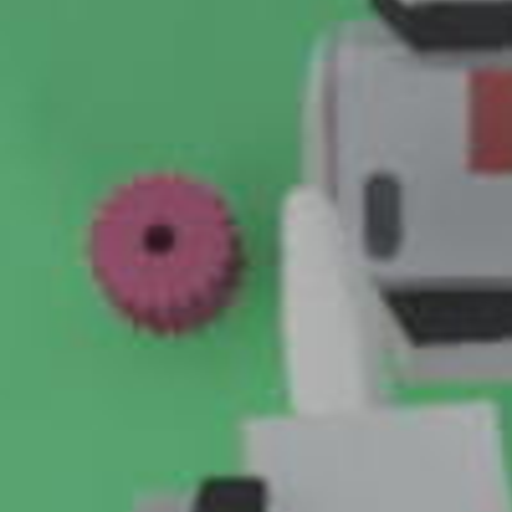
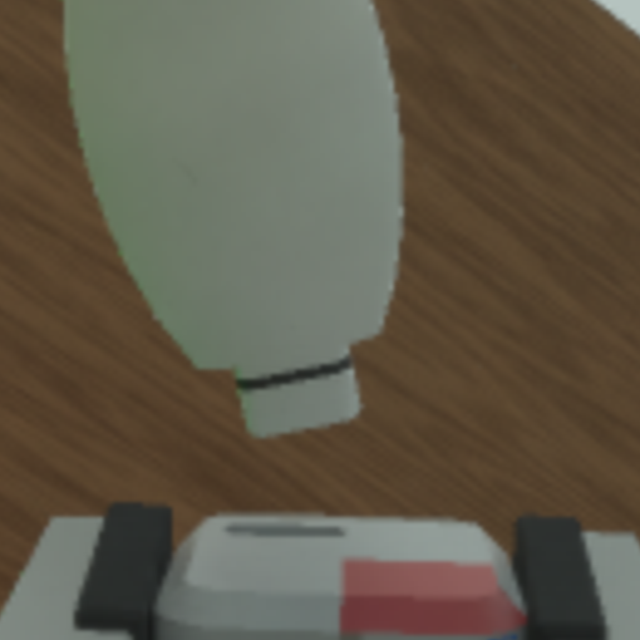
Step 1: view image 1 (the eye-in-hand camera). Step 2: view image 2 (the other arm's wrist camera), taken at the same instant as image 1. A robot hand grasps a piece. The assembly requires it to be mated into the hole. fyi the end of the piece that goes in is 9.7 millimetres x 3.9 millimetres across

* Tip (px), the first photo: (303, 226)
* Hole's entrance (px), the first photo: (381, 216)
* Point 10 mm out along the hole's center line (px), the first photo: (380, 244)
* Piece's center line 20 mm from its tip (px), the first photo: (327, 331)
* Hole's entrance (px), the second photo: (285, 530)
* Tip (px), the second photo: (305, 422)
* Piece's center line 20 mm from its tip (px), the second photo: (254, 193)
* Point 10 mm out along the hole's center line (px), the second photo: (289, 407)
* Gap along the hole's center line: 7.5 mm
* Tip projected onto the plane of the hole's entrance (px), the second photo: (302, 510)
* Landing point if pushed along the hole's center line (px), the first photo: (307, 206)
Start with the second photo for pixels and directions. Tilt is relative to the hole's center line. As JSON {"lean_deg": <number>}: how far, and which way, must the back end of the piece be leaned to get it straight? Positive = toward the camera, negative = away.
{"lean_deg": -9}
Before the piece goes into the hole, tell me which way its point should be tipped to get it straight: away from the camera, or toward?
Toward
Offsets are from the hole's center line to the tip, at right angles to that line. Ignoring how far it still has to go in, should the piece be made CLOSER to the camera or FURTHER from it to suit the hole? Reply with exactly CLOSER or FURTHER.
CLOSER
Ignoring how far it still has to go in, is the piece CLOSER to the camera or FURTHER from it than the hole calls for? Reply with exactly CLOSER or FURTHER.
FURTHER
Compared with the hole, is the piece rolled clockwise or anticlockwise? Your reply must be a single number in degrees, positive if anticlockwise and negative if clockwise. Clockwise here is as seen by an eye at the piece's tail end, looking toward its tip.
0
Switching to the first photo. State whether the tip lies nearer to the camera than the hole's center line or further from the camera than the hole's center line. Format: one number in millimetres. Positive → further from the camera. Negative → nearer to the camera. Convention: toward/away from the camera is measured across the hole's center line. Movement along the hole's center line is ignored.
-0.2
